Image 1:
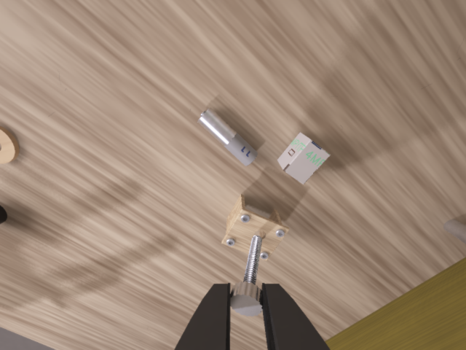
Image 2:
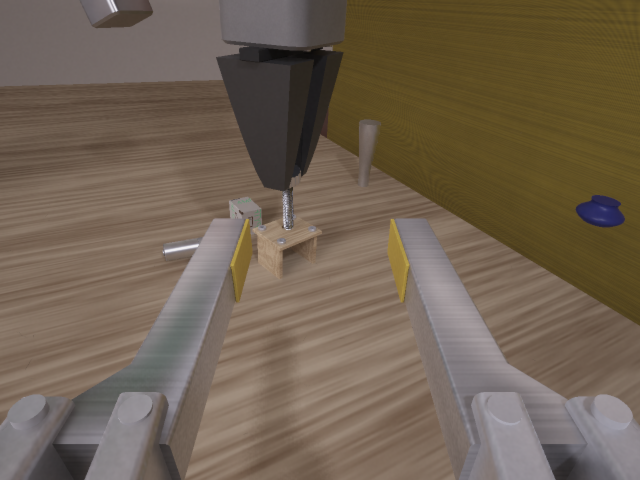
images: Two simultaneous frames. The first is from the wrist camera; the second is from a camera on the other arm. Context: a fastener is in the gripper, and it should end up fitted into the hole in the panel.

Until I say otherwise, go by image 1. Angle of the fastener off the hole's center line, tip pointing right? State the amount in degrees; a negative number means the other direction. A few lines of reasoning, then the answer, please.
Tip at (257, 238)
50 mm back along its center line: (246, 300)
If it were straight, that would be at (266, 298)
The difference has a component of 20.8 px left
At about 1.77 px/mm, that's 20.8 / 1.77 = 11.8 mm
Its rear end leans asin(11.8 / 50) = 14° that way, so its tip points right
So: 14
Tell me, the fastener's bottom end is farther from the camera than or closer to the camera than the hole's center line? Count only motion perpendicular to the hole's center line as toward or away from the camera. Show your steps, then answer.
Image 1: tip at (257, 238), hole at (259, 235)
Image 2: tip at (288, 226), hole at (287, 227)
Let g be the gap along the axis, d the offset away from image 1's camera, and s the offset to the right in image 1
s ≈ -2.6 mm
In image 1 it looks 2.4 mm out along the axis: 0.63 g + 0.78 d + 0.01 s = 2.4
In image 2 it looks 0.3 mm out along the axis: 0.87 g - 0.12 d + 0.48 s = 0.3
Solving: g = 2.0 mm, d = 1.5 mm
So: farther
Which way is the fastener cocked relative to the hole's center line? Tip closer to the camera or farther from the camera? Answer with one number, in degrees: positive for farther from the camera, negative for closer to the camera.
-2
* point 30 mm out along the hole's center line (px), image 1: (265, 265)
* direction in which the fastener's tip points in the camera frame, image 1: [0.23, -0.44, 0.87]
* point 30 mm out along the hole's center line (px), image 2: (287, 192)
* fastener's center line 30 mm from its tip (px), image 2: (287, 196)
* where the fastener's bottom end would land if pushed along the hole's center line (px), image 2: (288, 228)
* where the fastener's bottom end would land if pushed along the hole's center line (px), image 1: (256, 237)
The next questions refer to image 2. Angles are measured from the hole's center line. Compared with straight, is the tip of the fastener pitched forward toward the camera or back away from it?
The tip is pitched back away from the camera.
